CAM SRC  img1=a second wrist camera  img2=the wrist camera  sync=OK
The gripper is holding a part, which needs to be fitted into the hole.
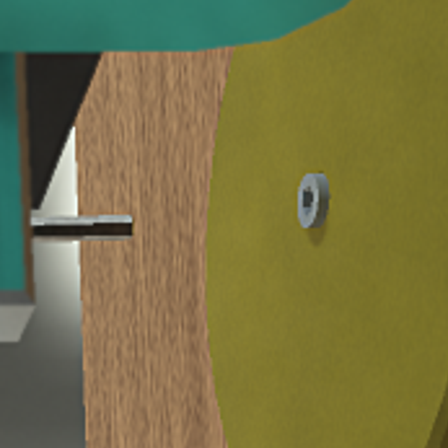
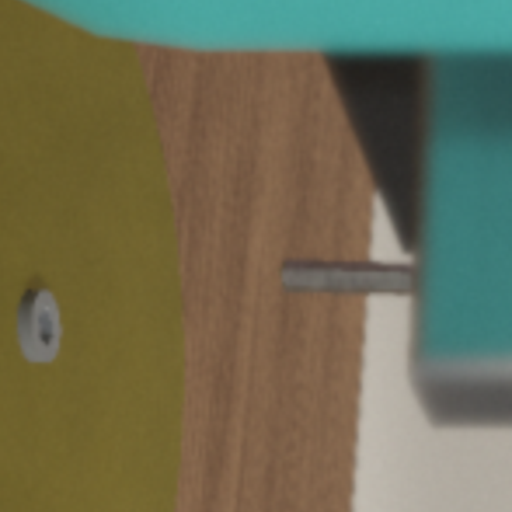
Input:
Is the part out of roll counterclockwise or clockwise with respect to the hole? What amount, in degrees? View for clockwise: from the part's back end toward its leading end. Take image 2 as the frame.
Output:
Unclear from this view: somewhere between 19° clockwise and 12° counterclockwise. A closer look or another angle would help.
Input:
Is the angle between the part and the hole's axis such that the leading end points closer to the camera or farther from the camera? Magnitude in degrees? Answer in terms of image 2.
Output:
Closer, 4°
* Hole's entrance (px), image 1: (307, 200)
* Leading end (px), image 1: (131, 227)
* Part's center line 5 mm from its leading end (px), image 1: (90, 228)
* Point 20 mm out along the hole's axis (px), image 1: (147, 200)
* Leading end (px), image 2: (283, 275)
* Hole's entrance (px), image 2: (46, 326)
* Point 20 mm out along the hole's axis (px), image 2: (257, 326)
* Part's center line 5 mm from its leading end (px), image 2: (336, 277)
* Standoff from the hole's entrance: 22.6 mm
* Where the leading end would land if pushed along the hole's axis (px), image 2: (43, 275)
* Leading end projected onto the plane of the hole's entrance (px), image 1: (316, 227)
